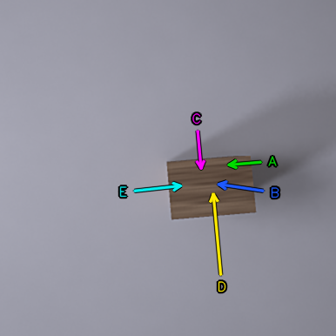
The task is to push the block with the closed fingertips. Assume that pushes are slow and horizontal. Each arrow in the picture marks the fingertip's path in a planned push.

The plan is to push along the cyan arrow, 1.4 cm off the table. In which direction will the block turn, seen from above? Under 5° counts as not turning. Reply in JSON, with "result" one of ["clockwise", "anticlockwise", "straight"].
{"result": "straight"}
